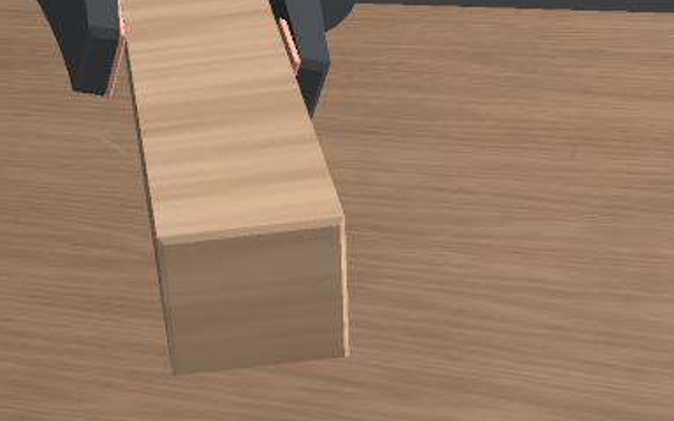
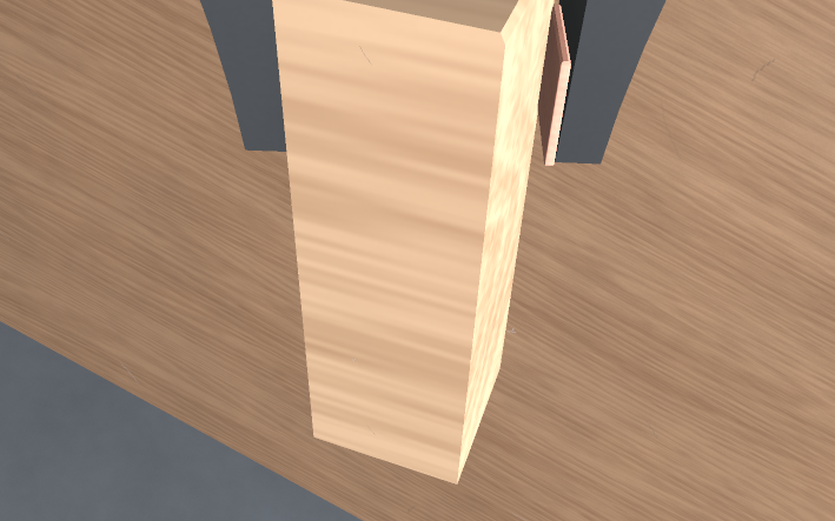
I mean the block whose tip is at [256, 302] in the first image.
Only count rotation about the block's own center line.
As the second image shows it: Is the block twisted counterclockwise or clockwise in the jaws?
Clockwise
